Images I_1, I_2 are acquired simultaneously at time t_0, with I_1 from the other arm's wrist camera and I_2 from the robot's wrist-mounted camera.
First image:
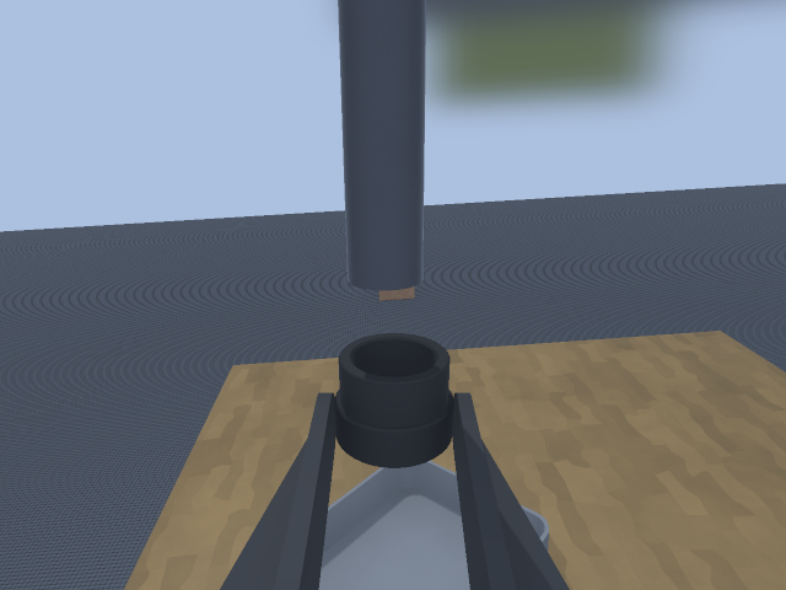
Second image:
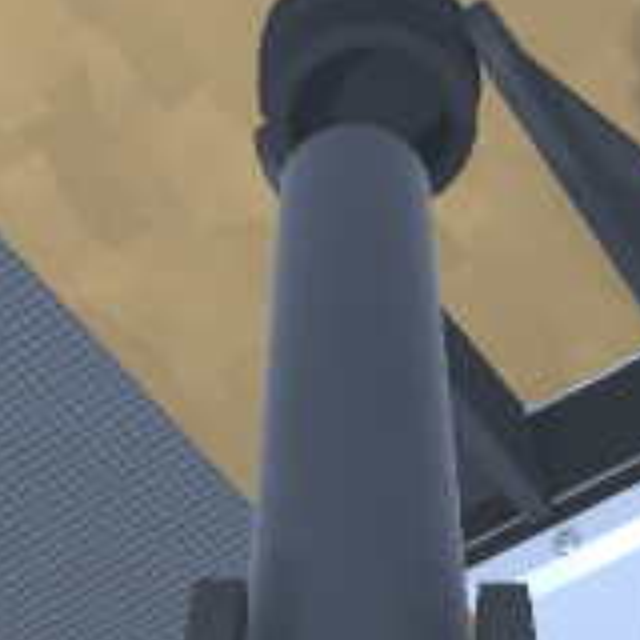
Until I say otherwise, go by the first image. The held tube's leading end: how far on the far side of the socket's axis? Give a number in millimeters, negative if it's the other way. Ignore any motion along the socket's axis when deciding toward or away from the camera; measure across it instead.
1.7
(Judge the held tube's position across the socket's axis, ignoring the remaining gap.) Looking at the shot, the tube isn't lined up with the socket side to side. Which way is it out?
Left
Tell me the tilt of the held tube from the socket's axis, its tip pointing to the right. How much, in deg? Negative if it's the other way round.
0
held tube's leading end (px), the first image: x=385, y=278
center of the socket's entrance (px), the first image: x=394, y=355
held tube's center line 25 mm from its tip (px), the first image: x=384, y=179
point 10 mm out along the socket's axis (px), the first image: x=394, y=320
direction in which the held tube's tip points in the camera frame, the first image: [0.01, 0.95, 0.32]
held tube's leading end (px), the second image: x=354, y=192
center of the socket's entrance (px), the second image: x=372, y=124
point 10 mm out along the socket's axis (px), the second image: x=374, y=156
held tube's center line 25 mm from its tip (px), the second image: x=355, y=289
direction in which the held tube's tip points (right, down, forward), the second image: [-0.05, -0.47, 0.88]
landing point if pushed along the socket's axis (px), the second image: x=351, y=123
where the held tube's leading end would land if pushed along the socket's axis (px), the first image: x=385, y=352
